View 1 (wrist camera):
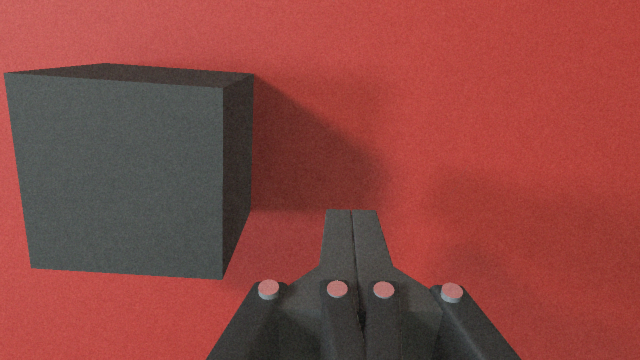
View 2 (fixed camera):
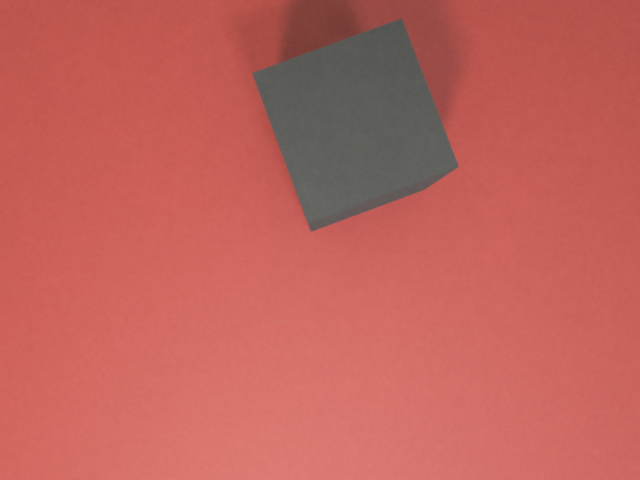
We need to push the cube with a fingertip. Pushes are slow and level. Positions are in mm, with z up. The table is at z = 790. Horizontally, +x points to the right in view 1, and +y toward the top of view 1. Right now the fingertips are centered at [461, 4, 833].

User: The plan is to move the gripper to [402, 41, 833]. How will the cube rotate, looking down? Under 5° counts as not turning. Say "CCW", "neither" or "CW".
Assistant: CCW

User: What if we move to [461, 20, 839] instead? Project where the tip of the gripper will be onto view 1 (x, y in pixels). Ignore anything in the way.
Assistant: [352, 190]

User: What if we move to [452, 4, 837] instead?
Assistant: [320, 240]

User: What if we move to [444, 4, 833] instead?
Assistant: [295, 234]

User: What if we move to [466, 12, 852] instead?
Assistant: [377, 239]

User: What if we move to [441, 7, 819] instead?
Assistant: [287, 209]

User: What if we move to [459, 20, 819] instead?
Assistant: [341, 172]
